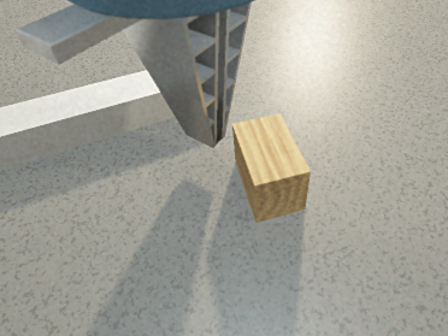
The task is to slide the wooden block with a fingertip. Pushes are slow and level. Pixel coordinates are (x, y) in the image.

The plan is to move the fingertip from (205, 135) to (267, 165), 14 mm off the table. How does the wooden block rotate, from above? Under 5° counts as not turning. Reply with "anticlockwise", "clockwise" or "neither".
clockwise
